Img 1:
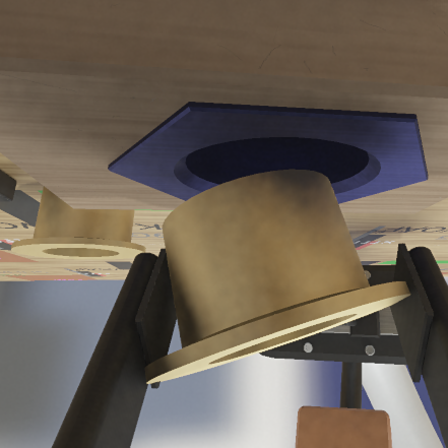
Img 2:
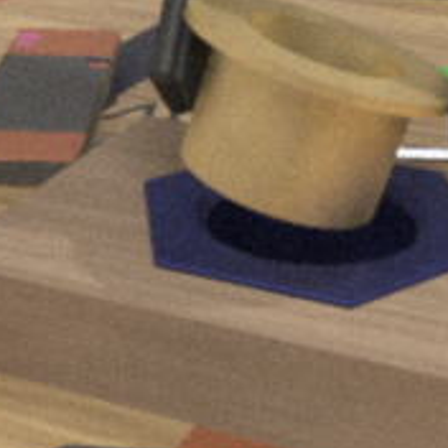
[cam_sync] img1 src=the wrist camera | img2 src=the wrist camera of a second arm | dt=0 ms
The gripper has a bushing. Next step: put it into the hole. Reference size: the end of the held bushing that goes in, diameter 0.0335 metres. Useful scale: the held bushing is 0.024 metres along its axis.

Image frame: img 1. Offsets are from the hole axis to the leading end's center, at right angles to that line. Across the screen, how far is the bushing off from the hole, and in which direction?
5.5 mm to the left

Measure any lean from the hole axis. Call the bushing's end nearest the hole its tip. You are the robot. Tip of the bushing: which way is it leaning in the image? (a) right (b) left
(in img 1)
b

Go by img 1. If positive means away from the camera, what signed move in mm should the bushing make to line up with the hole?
-2.6 mm

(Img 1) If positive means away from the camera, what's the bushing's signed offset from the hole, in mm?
+2.6 mm

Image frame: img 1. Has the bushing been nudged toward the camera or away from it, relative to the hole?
Away from it

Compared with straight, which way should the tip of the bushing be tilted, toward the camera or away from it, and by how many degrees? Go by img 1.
Toward the camera, 6.5°
